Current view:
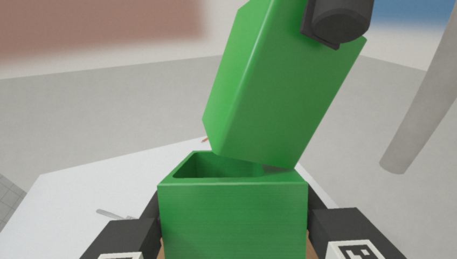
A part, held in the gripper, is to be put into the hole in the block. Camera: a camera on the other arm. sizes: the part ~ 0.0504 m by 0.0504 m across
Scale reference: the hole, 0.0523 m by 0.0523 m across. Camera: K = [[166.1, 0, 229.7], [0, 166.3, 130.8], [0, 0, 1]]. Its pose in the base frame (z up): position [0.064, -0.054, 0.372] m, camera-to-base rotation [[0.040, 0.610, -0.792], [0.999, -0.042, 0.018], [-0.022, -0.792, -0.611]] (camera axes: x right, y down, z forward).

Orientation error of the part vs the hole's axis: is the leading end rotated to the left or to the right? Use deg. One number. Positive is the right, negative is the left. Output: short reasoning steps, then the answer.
Leading end at [243, 141]
50 mm back along its center line: [276, 62]
If it were straight, that would be at [240, 59]
The difference has a component of 33.6 px to the right
At about 1.74 px/mm, that's 33.6 / 1.74 = 19.3 mm
Its rear end leans asin(19.3 / 50) = 23° that way, so its leading end points to the left
So: -23

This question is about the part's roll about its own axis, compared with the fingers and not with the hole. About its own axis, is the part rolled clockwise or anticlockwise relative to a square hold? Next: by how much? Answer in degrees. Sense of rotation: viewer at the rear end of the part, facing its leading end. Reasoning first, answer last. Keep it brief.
Across its leading end, its midline runs from [205, 132] to [274, 148]
Square in the fingers, that would run from [205, 130] to [275, 150]
So it's rolled about 5° anticlockwise
So: Anticlockwise, 5 degrees

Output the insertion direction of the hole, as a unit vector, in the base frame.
[0.49, 0.00, -0.87]

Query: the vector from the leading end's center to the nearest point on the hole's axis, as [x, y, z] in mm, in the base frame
[-5.6, -14.4, -3.1]

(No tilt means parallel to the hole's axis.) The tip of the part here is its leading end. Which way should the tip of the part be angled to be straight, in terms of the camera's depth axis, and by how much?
Toward the camera, 10°

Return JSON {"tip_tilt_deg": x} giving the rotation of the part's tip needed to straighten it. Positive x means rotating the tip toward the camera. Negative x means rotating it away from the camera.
{"tip_tilt_deg": 10}

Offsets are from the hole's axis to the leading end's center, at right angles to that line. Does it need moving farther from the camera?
Yes.

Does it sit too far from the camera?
No.

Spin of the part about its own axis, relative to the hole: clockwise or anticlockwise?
Anticlockwise

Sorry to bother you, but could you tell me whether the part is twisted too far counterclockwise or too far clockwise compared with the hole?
Counterclockwise

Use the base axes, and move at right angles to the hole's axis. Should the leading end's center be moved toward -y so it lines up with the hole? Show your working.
Move to the right ≈ -14.6 mm, along [0.02, 1.00, 0.01]
Move away from the viewer ≈ 6.1 mm, along [-0.87, 0.03, -0.49]
y: -14.6 × 1.0 + 6.1 × 0.03 = -14.4 mm
So: Yes

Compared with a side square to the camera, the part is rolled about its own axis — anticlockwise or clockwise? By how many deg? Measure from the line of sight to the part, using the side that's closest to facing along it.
Anticlockwise, 29 degrees

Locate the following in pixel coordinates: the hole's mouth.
[222, 161]

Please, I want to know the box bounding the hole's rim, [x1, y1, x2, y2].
[169, 150, 266, 178]

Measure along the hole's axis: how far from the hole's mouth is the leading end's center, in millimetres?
15.3 mm

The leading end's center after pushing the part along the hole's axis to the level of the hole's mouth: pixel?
[243, 163]

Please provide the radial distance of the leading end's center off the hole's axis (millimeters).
15.8 mm
